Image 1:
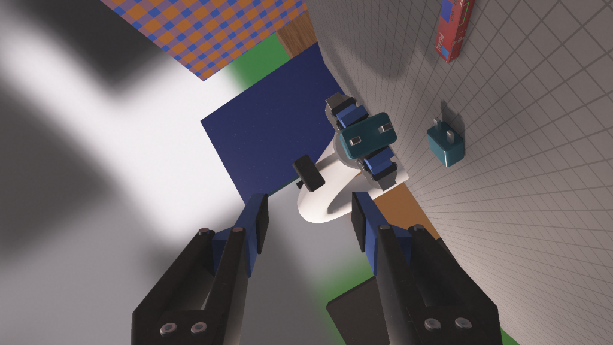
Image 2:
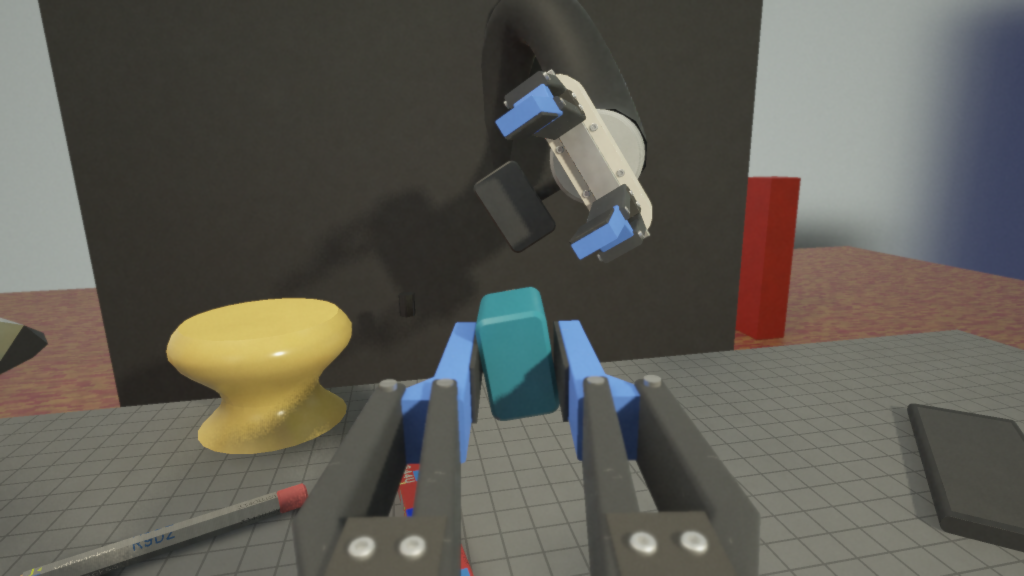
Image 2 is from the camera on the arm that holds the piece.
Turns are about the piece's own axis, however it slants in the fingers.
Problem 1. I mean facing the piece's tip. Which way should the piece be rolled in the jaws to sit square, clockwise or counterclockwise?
Counterclockwise

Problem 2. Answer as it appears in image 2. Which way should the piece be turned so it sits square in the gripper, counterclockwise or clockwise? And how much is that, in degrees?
9° clockwise
